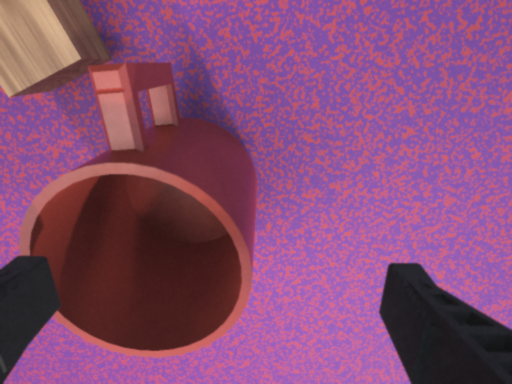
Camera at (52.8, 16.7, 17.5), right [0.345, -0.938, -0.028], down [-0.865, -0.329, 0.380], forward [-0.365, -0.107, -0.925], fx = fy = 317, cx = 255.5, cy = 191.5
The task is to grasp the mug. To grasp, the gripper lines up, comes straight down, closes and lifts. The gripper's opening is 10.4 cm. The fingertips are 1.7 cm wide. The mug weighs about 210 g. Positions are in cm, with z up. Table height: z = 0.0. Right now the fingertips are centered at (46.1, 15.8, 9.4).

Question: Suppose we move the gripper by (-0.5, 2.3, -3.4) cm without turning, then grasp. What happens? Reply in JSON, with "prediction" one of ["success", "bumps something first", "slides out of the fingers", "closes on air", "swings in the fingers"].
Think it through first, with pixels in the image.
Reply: Open fingertips: (48, 221) and (297, 225)
Their height above the table: 6.0 cm
Way in: clear.
The fingers overlap it by 2.5 cm from their tips.
Width at the pads: 7.9 cm
Once gripped, the pads press on it head-on.
Weight: about 210 g
Center of mass: (172, 200), 0.2 cm horizontally from the middle of where it's gripped
The pads can hold that.
Answer: {"prediction": "success"}

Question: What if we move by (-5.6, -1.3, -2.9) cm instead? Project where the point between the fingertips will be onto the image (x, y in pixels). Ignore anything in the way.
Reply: (215, 344)

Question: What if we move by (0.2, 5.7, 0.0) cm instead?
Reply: (34, 221)

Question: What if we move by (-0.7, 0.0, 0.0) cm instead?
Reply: (210, 302)

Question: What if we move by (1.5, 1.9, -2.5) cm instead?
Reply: (190, 194)

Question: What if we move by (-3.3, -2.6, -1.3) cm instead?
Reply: (258, 344)

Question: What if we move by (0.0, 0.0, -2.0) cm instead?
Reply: (224, 251)

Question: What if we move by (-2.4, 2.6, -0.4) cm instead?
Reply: (126, 307)
